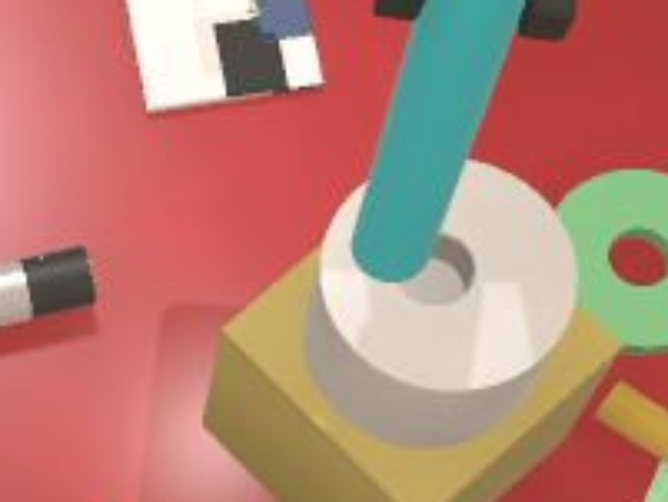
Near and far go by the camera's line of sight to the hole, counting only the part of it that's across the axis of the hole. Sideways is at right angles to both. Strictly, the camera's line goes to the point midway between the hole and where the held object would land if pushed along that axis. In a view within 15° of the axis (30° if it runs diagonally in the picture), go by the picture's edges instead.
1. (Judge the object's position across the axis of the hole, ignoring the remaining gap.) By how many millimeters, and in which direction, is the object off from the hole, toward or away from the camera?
9 mm toward the camera
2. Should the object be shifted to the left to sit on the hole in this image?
No
